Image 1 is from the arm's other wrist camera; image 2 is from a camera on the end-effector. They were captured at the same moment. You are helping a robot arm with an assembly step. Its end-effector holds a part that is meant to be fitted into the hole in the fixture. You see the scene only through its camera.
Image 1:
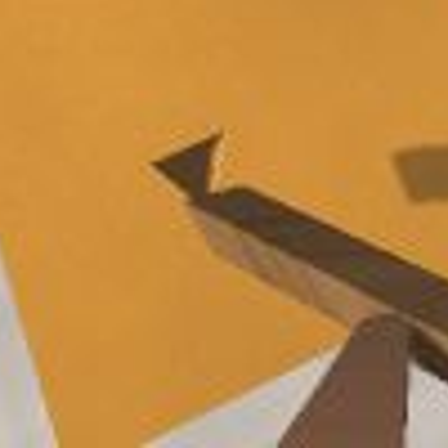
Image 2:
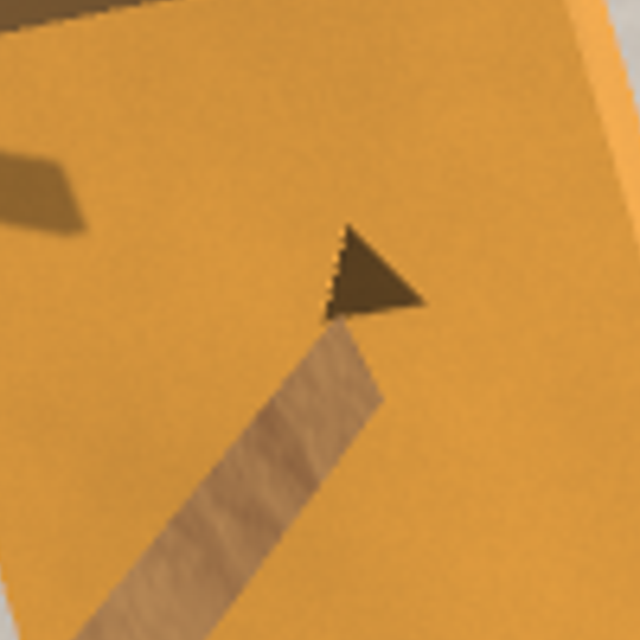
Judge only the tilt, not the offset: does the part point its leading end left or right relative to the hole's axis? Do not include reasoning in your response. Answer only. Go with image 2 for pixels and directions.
right
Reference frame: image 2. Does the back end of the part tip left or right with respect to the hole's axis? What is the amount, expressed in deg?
left, 19°
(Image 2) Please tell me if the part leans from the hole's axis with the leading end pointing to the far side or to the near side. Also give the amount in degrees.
near side, 10°
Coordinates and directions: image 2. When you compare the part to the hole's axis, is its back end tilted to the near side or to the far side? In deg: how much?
far side, 10°
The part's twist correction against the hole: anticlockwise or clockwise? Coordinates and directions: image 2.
The twist correction is anticlockwise.
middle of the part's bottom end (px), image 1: (212, 212)
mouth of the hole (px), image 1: (195, 168)
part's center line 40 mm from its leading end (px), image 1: (407, 311)
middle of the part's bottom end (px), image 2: (342, 358)
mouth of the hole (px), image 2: (364, 283)
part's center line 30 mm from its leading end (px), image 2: (151, 599)
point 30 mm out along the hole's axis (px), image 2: (328, 487)
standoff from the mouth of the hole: 12.6 mm
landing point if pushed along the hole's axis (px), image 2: (356, 281)
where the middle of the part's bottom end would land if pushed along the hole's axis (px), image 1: (201, 168)
